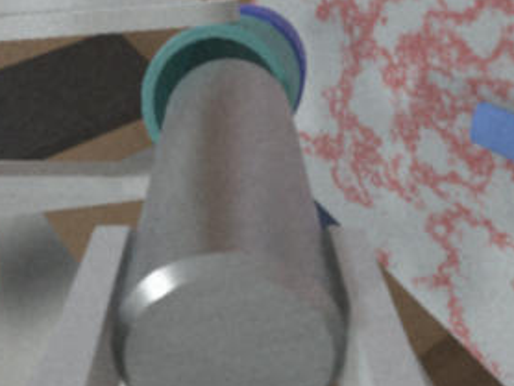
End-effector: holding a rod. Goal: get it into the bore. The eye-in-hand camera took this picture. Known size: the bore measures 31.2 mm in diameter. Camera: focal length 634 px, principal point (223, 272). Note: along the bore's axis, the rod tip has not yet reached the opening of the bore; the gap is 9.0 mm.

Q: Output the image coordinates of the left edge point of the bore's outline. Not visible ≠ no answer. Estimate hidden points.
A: (152, 104)

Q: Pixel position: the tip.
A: (229, 120)

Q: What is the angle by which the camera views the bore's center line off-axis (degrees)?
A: 13°

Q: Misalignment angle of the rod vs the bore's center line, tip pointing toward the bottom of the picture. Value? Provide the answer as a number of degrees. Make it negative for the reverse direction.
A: -8

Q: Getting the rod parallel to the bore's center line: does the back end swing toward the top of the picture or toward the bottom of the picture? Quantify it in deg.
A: Up, 8°

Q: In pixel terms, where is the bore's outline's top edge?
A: (216, 37)

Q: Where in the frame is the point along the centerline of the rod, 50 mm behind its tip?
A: (229, 229)

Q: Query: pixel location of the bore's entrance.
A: (216, 106)

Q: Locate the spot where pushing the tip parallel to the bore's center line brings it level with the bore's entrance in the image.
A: (234, 112)

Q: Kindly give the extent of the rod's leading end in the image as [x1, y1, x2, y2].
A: [174, 66, 283, 170]

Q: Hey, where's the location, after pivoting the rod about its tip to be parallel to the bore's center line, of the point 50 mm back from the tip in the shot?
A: (186, 186)

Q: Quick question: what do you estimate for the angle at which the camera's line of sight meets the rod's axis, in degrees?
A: 20°

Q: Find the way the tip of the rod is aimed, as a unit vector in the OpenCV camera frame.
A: [0.01, -0.55, 0.84]
